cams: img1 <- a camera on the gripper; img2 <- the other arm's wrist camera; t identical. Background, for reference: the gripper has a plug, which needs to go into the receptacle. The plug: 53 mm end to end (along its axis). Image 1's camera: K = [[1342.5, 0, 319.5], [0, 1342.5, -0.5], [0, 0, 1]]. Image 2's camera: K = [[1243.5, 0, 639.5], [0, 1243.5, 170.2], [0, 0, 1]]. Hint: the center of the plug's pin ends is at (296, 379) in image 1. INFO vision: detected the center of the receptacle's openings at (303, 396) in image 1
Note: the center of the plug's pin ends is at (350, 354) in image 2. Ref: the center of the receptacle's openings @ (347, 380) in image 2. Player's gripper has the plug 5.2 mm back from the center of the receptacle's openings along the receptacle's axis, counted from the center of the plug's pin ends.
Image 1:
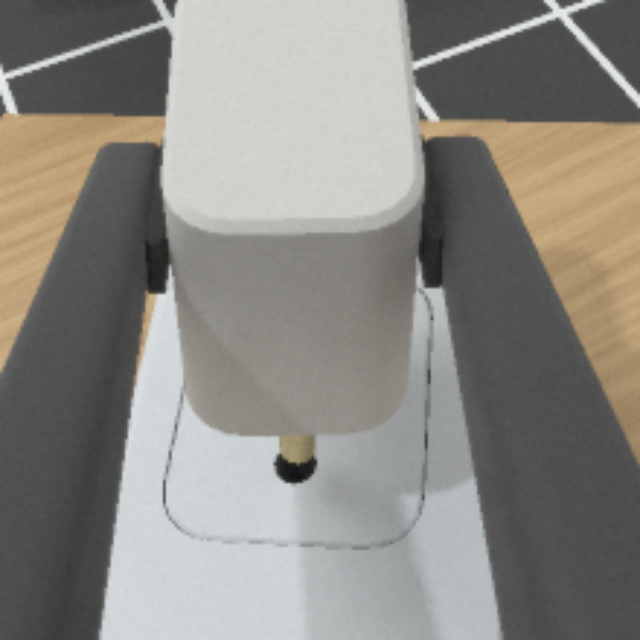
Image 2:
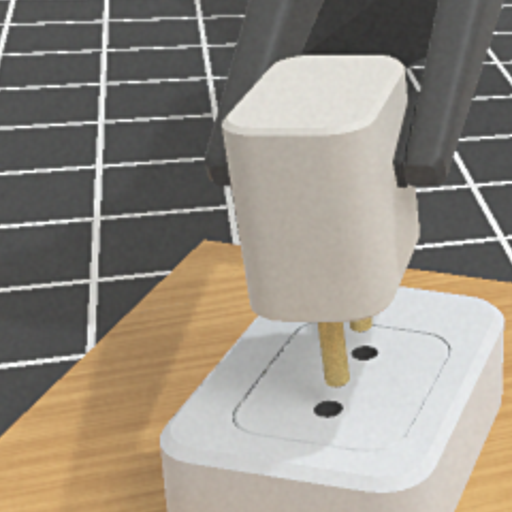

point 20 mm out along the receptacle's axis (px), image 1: (288, 300)
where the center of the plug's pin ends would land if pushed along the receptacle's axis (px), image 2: (350, 377)
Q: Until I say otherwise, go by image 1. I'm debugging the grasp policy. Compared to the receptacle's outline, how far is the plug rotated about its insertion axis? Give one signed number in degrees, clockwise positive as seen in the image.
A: -7°
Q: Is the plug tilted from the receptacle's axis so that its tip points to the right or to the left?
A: left
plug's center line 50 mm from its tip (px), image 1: (292, 97)
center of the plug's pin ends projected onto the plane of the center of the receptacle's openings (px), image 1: (300, 403)
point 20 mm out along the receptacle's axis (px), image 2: (344, 287)
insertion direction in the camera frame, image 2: [-0.07, 0.91, 0.41]
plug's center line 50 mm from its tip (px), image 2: (319, 103)
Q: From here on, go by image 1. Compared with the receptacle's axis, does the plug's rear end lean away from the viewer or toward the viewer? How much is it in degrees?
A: toward, 1°
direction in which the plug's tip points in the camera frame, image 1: [0.00, 0.75, 0.66]
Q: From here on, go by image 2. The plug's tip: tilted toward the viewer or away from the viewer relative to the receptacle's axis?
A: toward
